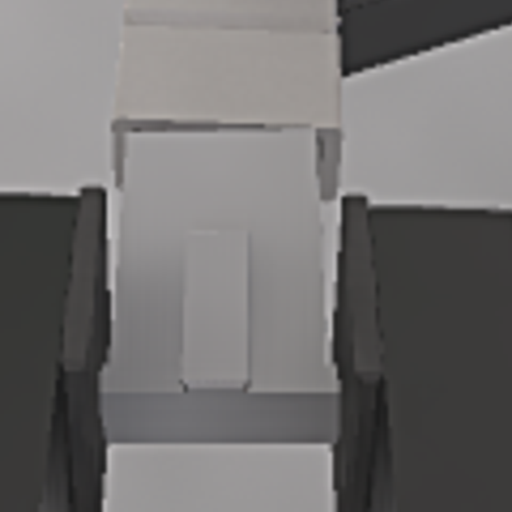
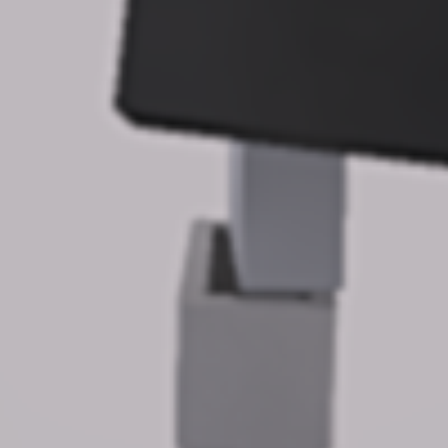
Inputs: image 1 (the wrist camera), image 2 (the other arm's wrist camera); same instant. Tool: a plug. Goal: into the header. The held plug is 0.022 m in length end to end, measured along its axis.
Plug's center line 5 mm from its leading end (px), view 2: (283, 184)
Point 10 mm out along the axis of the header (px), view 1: (222, 272)
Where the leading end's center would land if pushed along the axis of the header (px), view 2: (282, 259)
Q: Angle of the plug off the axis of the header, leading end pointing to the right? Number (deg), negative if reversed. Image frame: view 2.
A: 1
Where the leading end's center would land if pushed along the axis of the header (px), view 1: (224, 148)
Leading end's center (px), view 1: (223, 152)
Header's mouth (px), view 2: (258, 259)
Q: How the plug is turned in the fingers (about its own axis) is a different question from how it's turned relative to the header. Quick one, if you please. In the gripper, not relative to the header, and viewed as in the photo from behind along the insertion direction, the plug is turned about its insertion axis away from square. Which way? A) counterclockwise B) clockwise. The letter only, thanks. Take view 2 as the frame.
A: A
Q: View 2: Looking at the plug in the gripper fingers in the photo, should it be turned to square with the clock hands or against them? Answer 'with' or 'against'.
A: with
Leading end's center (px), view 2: (282, 254)
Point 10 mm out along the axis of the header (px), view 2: (262, 118)
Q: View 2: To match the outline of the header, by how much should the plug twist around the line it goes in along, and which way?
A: Clockwise, 5°.
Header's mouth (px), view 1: (226, 160)
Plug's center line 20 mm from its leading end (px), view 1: (220, 396)
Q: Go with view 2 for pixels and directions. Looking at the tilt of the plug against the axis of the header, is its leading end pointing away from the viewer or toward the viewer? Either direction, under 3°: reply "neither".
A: neither
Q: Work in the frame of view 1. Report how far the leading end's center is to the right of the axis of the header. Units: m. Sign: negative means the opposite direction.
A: -0.0002
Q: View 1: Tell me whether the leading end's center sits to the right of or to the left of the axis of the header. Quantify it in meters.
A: Left, 0.0002 m
